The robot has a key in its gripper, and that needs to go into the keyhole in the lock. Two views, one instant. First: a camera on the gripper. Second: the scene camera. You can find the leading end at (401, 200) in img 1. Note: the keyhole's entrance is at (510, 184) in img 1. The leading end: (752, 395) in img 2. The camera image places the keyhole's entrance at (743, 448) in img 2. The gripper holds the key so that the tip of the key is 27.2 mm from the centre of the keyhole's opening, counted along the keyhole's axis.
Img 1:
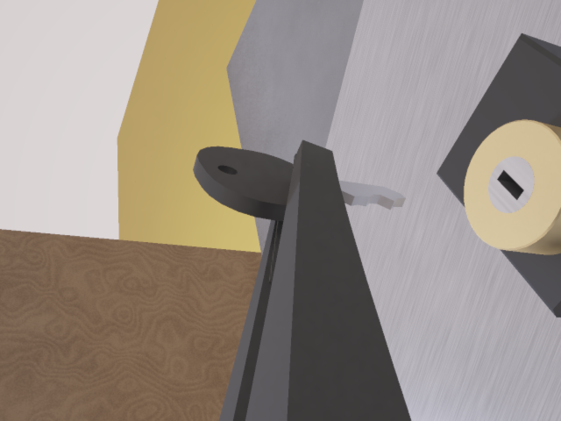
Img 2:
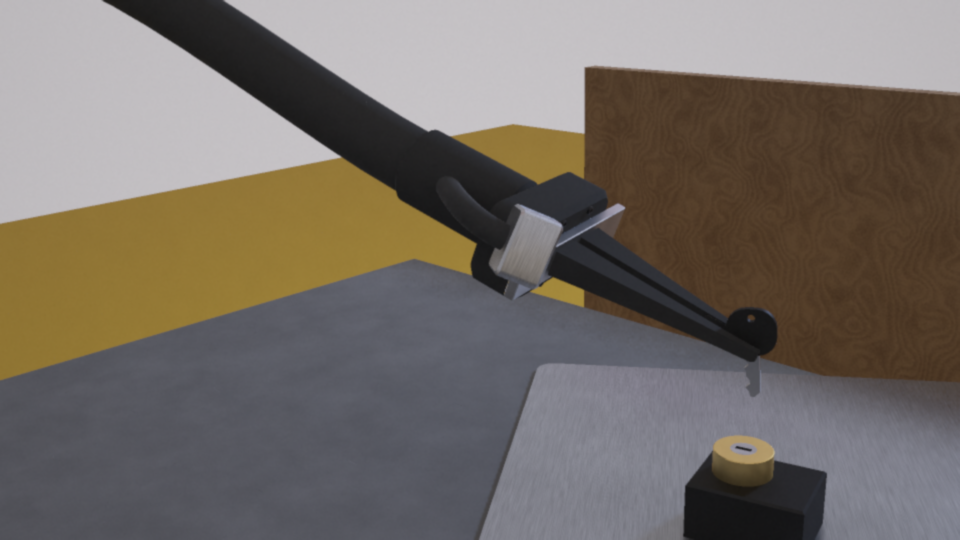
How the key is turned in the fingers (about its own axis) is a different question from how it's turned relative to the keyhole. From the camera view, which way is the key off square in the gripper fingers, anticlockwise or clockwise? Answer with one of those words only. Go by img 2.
anticlockwise

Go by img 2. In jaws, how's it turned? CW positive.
-10°

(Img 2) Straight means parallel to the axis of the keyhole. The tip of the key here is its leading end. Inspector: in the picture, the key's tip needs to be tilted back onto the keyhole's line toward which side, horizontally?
Left

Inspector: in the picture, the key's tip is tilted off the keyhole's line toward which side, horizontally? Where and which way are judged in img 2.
Right

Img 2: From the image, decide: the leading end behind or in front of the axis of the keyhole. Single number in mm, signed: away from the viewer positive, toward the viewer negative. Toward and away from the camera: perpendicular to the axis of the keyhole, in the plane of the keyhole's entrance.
8.9

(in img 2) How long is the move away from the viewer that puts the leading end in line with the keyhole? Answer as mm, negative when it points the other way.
-8.9

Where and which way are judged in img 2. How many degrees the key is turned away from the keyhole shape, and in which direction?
10° counterclockwise

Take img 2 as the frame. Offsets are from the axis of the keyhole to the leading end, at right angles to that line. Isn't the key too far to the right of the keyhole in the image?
Yes

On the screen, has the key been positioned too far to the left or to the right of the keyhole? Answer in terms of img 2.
It has been positioned too far to the right.

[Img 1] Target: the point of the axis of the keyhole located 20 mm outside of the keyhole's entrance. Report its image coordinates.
(446, 173)

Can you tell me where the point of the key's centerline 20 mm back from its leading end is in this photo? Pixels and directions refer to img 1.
(329, 190)

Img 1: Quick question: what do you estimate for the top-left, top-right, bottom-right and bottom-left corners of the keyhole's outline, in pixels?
(503, 169), (524, 190), (517, 200), (497, 179)

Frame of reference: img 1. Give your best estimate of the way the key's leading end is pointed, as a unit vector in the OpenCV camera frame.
[0.87, 0.09, 0.49]

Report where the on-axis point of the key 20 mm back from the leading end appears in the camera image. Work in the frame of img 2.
(752, 361)

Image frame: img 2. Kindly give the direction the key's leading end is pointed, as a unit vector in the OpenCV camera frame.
[0.09, 0.95, 0.28]

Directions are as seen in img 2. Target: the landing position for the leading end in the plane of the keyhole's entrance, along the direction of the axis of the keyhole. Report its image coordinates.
(750, 441)

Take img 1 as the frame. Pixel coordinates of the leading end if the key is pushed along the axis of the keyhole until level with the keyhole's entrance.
(487, 213)
